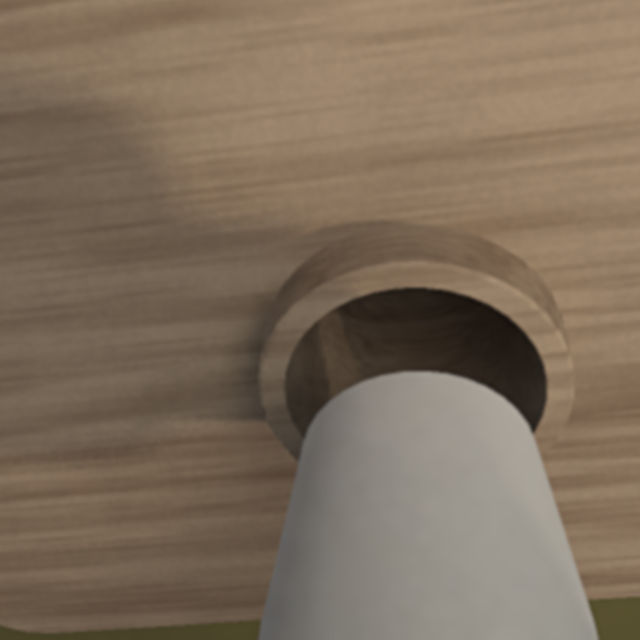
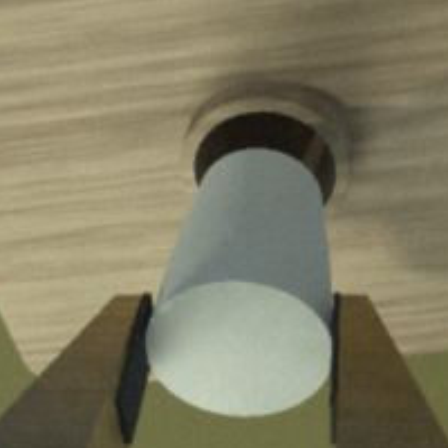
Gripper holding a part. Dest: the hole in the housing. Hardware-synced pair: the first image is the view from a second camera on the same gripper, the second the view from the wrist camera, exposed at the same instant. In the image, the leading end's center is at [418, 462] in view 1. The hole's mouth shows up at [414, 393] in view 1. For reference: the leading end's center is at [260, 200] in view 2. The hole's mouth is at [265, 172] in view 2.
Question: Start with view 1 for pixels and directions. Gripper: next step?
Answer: It's lined up and straight, so push it straight in.
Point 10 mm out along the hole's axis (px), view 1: [417, 465]
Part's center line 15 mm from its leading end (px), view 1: [424, 596]
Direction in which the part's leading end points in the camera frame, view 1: [0.06, -0.46, 0.89]
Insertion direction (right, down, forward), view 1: [0.06, -0.46, 0.89]
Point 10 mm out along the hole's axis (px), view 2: [261, 203]
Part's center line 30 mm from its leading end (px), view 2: [245, 309]
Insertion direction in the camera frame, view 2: [0.00, -0.59, 0.81]
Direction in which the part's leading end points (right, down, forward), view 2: [0.00, -0.59, 0.81]
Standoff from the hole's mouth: 9 mm
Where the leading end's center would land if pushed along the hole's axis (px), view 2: [264, 172]
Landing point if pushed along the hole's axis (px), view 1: [416, 394]
